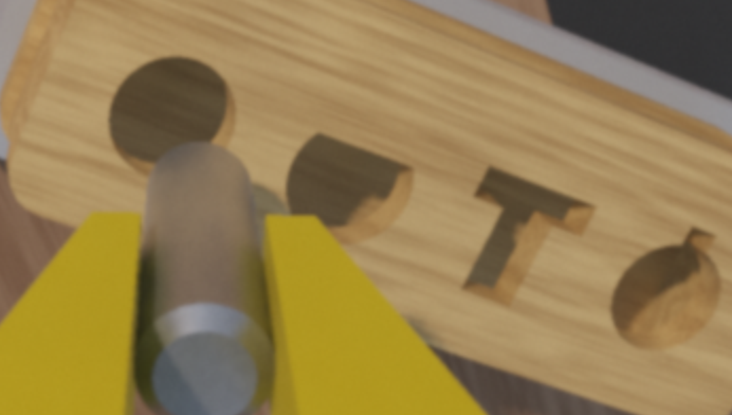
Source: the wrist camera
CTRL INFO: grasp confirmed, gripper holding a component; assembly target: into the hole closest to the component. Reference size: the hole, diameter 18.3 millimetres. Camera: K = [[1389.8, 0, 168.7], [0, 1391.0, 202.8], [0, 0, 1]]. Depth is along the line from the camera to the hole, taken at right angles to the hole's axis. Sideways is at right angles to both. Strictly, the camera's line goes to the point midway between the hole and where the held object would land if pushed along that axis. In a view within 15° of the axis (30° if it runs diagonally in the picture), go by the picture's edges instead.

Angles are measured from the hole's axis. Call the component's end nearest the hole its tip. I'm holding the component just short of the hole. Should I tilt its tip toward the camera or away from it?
Toward the camera.

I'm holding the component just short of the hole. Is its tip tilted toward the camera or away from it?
Away from the camera.

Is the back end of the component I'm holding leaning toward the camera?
Yes.

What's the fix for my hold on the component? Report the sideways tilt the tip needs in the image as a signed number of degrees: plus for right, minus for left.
-8°

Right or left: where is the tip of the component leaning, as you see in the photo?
right

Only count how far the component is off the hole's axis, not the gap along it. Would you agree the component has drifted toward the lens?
No

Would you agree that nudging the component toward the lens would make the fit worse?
No

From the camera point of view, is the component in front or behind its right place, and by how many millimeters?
Behind, 6.1 mm
